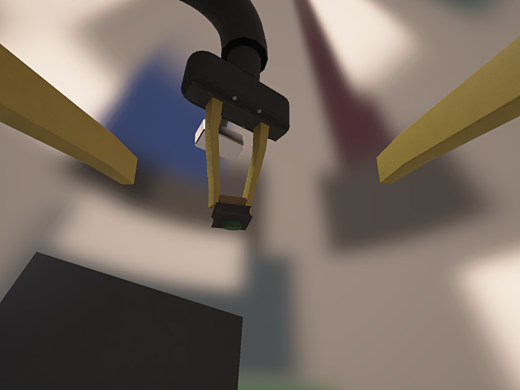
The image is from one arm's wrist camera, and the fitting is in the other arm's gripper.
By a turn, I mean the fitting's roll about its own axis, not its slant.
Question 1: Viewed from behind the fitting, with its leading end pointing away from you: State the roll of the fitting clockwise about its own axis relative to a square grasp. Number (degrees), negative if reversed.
15.7
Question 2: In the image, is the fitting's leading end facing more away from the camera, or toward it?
Toward
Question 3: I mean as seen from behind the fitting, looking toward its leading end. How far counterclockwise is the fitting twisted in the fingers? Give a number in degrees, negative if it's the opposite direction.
-15.7
